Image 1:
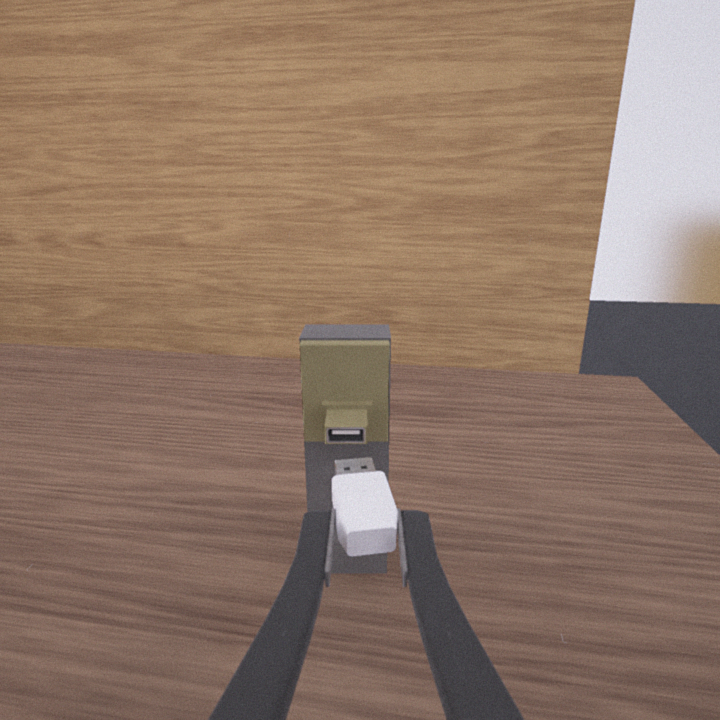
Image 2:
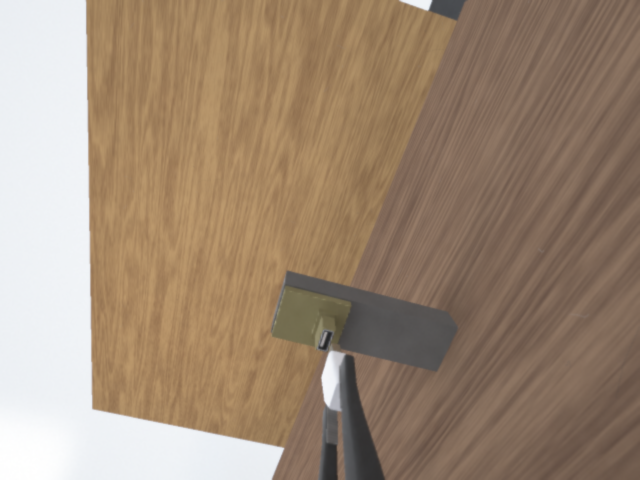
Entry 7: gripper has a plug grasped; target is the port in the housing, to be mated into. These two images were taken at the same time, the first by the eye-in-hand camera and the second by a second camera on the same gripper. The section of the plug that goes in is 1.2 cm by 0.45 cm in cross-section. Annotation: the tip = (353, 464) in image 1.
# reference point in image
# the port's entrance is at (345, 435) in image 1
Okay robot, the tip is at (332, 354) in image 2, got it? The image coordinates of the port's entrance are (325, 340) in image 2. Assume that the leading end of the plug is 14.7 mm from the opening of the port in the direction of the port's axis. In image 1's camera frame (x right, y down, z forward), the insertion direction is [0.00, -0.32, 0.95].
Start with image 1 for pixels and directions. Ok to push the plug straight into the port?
Not yet. Swing the plug's rear end 9 deg left, pivoting on its tip. Move the plug 3.1 mm left and 2.2 mm to the near side. Then push it straight in.
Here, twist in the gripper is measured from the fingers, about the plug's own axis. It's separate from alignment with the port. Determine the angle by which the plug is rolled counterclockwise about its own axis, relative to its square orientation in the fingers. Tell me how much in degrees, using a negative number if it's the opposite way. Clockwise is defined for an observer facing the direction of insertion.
0
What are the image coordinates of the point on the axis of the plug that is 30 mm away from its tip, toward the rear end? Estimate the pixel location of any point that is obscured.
(368, 526)
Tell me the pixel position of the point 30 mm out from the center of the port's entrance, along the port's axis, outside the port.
(341, 485)
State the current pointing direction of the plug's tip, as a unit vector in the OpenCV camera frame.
[-0.16, -0.32, 0.93]
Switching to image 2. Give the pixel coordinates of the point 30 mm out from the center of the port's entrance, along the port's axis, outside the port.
(327, 378)
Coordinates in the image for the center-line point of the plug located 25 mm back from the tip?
(338, 382)
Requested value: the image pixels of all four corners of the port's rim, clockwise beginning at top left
(324, 330), (332, 332), (326, 350), (317, 348)
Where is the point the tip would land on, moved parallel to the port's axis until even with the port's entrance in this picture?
(331, 337)
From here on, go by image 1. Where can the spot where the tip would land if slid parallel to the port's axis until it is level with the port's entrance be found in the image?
(354, 441)
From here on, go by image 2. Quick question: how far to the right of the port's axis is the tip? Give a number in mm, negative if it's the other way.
3.3
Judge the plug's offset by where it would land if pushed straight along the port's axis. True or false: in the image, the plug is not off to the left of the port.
True
